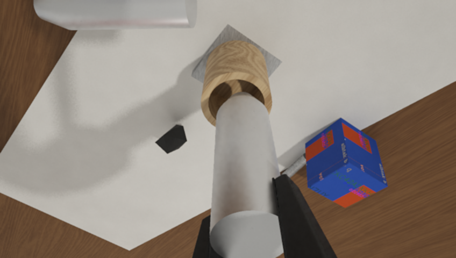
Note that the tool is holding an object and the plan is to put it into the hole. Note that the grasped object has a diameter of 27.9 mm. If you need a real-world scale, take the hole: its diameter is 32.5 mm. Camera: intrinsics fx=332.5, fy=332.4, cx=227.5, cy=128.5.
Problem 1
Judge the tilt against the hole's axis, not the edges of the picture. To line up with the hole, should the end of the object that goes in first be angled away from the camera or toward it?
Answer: toward
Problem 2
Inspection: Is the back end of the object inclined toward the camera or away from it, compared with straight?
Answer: The back end is inclined 2° toward the camera.
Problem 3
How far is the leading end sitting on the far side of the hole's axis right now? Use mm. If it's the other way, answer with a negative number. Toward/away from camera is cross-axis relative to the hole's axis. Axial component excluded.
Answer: -1.2
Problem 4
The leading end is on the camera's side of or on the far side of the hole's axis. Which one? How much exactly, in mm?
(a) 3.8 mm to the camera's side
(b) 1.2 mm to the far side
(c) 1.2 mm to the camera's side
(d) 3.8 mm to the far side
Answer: c
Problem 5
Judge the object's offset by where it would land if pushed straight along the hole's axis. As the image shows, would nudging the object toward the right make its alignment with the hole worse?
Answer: Yes
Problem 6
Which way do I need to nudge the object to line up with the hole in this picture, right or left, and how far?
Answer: Left, 2.9 mm
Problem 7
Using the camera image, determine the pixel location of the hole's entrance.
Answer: (236,104)
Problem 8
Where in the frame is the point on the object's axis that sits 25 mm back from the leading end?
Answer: (243,128)
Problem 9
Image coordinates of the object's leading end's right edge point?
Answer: (255,103)
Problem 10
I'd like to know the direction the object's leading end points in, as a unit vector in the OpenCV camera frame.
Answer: [0.00, -0.56, 0.83]
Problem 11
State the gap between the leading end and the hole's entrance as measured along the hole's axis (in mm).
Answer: 1.6
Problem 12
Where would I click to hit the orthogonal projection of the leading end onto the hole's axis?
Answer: (236,105)
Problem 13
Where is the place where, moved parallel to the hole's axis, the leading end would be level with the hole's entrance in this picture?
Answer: (241,102)
